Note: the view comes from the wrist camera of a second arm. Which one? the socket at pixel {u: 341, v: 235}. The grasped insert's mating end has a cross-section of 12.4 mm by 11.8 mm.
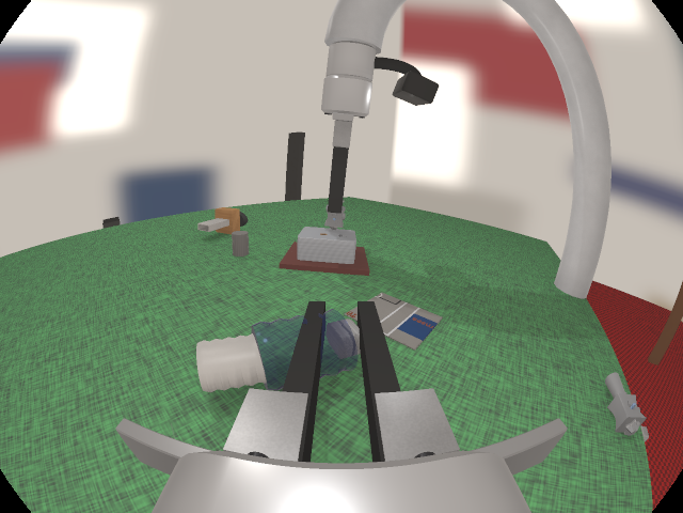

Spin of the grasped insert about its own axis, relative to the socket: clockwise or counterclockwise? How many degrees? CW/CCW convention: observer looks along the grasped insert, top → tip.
Hard to tell from this view: probably between 40° clockwise and 11° counterclockwise. A closer look or another angle would help.
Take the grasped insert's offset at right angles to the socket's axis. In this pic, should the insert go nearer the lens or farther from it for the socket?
Nearer
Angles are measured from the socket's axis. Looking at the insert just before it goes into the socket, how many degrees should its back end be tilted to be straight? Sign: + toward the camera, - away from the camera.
-12°
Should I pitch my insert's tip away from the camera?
No.
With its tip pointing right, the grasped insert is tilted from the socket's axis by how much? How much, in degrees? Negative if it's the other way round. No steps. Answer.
-1
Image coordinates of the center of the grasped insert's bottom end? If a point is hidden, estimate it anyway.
[333, 229]
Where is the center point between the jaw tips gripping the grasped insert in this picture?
[335, 208]
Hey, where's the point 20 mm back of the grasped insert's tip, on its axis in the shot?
[335, 214]
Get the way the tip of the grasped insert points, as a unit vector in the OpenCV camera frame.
[-0.10, 0.85, 0.52]
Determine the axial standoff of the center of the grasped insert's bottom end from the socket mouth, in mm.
0.7 mm
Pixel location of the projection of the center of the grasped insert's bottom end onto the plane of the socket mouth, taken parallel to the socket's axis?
[333, 229]
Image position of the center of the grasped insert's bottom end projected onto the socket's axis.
[341, 235]
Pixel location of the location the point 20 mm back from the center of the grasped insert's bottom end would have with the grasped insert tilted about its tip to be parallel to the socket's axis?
[334, 213]
